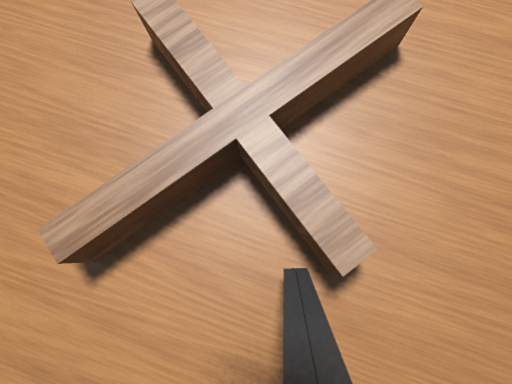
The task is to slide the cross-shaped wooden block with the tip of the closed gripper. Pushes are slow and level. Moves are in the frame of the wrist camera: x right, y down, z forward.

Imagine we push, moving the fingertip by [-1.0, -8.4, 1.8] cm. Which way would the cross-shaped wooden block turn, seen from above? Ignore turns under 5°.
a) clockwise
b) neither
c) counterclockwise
c
